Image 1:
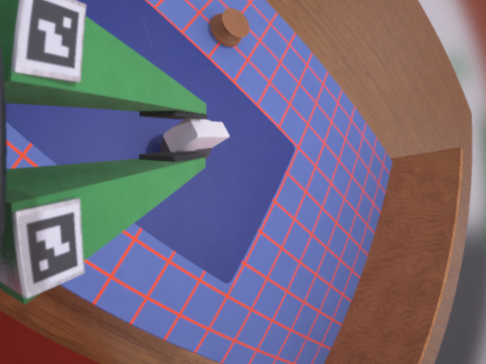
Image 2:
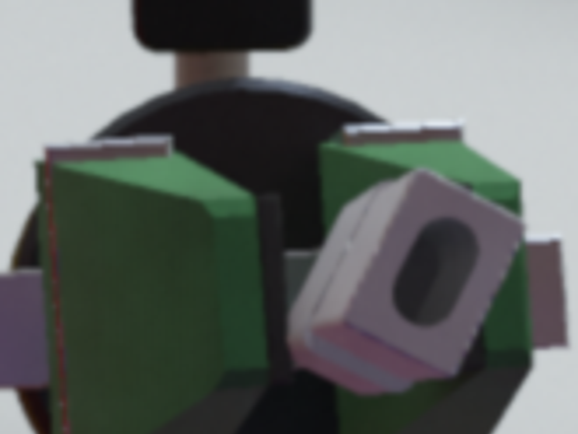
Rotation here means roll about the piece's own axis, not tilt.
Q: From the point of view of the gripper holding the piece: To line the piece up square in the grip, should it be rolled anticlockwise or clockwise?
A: Clockwise
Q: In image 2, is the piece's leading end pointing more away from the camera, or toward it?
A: Toward
